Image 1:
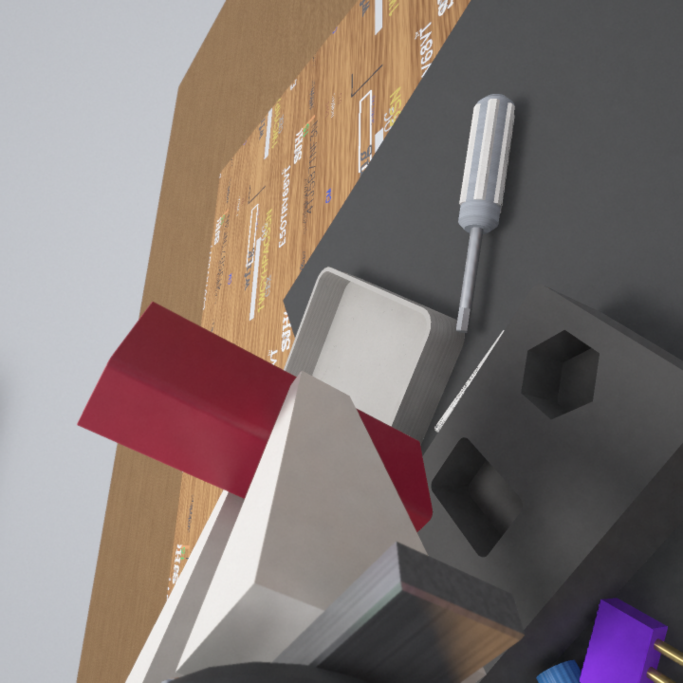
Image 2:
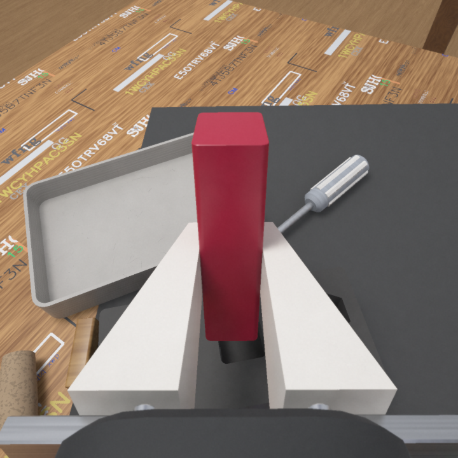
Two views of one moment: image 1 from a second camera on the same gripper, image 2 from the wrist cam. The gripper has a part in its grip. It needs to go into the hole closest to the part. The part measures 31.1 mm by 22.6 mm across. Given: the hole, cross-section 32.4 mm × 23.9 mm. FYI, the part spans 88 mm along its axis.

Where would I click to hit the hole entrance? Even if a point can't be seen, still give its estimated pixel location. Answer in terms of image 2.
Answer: (238, 329)

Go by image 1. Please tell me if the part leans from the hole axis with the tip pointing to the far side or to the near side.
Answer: Near side

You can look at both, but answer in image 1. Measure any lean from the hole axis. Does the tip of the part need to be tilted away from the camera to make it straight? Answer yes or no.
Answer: yes

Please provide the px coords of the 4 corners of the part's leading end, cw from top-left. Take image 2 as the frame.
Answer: (208, 289), (253, 289), (257, 341), (205, 341)

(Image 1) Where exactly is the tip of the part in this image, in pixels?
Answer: (402, 497)

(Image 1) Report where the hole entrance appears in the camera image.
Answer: (472, 494)

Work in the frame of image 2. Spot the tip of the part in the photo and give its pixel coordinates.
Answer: (231, 313)

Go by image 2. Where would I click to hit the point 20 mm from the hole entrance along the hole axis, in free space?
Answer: (237, 316)

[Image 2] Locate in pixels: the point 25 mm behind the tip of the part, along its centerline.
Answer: (231, 273)

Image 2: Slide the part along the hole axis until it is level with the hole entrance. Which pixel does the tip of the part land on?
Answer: (234, 332)

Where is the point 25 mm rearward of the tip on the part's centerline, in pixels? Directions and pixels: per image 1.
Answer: (330, 462)

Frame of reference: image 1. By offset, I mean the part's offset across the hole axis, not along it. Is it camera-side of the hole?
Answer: No.

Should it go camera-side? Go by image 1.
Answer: Yes.

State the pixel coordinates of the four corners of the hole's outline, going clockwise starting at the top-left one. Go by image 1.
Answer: (463, 433), (526, 504), (482, 561), (428, 486)

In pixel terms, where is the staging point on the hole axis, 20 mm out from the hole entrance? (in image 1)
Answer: (428, 490)

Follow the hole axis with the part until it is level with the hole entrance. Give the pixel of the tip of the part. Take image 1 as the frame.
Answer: (469, 503)

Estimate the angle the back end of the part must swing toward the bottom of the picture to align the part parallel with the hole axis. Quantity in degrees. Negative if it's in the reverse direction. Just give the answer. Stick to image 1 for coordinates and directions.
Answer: 18

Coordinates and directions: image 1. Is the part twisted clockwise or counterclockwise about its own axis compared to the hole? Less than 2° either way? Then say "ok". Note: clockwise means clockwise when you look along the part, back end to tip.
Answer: Clockwise

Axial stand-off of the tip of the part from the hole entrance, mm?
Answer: 29.2 mm

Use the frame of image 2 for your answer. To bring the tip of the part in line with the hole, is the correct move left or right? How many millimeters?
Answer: 2.7 mm right
